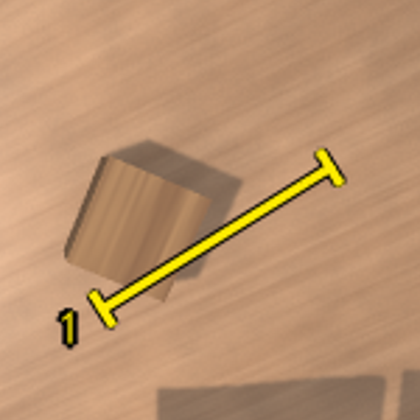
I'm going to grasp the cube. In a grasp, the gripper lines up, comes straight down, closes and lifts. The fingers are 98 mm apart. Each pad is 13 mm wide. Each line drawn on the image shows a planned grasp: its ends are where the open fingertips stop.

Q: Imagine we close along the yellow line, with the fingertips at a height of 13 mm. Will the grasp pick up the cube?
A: No.
